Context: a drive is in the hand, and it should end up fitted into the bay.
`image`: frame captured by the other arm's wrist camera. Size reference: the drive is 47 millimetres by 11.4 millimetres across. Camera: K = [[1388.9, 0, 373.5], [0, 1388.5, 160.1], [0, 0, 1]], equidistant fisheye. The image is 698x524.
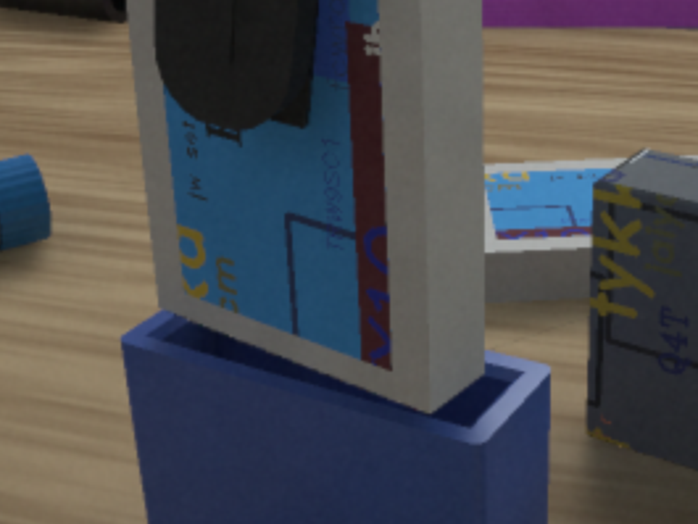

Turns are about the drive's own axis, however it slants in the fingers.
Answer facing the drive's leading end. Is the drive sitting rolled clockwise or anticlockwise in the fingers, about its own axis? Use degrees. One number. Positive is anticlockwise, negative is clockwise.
15
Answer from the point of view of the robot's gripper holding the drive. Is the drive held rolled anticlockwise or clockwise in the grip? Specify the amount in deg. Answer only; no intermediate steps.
15° clockwise
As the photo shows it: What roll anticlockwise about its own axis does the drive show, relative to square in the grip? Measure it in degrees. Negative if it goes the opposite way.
-15
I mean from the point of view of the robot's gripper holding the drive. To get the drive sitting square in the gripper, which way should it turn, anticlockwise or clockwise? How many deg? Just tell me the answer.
15° anticlockwise
